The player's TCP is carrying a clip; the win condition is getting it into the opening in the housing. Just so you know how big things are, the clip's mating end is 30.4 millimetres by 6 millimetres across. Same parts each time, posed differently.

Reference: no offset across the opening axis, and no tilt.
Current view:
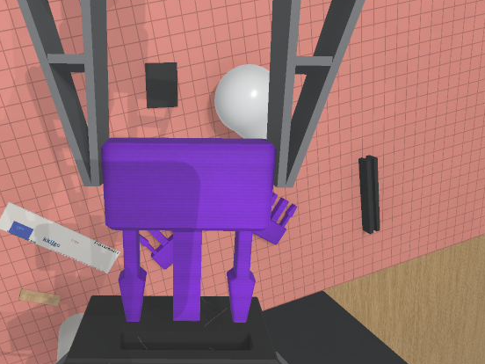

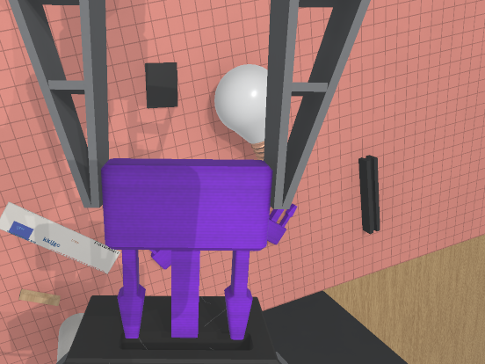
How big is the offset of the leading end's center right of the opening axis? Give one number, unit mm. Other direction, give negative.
-0.4

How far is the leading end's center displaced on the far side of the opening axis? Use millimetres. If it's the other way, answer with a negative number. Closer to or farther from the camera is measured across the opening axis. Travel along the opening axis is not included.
-0.2

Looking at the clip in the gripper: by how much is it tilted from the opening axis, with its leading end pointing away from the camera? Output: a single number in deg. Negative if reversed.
-0.4

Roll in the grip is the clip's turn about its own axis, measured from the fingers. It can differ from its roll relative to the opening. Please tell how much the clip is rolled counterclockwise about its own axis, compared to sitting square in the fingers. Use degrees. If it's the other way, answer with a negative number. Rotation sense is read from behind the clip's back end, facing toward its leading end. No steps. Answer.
0.0

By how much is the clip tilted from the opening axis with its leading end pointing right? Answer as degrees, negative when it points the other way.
-0.1
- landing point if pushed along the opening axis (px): (184, 340)

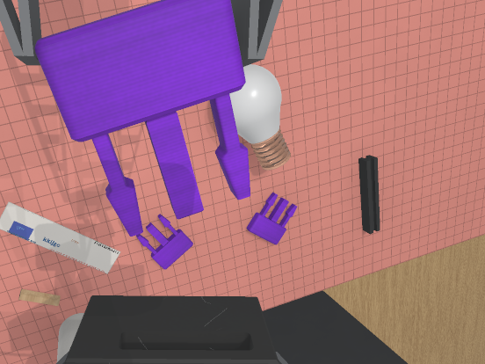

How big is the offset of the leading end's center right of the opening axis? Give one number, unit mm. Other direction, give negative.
0.1

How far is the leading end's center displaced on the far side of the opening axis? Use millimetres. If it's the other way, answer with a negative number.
2.6

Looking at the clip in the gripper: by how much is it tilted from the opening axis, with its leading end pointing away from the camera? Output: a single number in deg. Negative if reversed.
10.7

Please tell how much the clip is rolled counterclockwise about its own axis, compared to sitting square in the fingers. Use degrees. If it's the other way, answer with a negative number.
1.1

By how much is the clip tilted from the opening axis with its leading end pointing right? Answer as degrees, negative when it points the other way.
15.4
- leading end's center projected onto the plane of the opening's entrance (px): (186, 334)

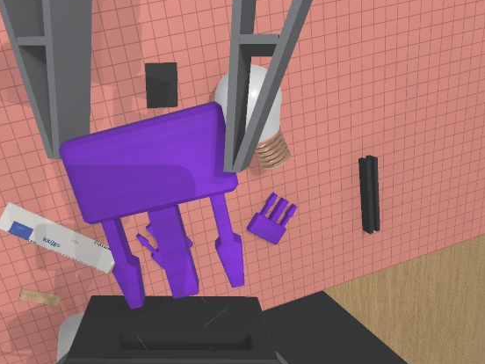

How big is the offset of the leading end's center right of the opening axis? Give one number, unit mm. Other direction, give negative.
0.1

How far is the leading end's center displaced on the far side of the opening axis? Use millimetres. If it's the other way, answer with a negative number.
3.4

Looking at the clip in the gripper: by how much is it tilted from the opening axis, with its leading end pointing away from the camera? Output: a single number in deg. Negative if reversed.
-0.2

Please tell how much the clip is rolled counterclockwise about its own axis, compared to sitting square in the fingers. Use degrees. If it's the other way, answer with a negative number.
14.8

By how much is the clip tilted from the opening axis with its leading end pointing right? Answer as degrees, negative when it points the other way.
15.0
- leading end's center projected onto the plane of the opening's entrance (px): (186, 332)

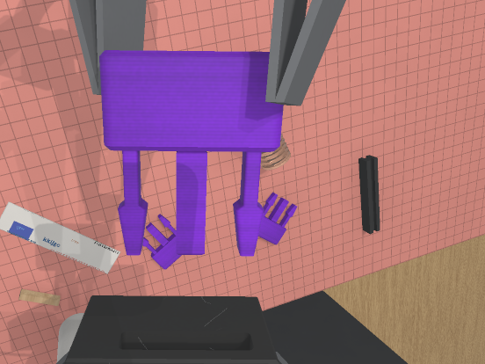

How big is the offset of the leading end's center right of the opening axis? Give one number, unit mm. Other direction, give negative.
0.6

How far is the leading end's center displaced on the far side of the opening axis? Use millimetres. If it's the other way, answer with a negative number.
0.0

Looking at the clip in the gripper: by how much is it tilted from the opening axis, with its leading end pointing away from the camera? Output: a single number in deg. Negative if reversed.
0.0

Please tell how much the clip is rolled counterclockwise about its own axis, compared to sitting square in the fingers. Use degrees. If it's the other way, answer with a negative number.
27.7

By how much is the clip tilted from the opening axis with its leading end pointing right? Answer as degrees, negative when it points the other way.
0.0
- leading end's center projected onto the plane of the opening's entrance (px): (188, 340)

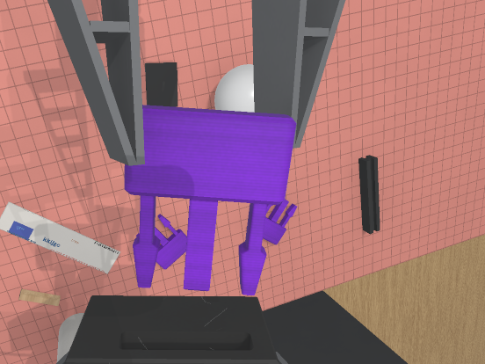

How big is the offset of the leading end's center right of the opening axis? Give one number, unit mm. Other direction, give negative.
2.2

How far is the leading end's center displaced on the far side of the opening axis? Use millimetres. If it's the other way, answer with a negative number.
4.5

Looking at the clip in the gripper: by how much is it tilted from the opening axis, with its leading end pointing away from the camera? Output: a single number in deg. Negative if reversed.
0.4

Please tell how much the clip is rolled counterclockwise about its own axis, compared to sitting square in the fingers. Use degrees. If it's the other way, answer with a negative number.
-27.1

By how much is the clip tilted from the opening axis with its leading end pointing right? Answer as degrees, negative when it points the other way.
-3.1
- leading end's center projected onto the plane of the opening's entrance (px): (195, 330)
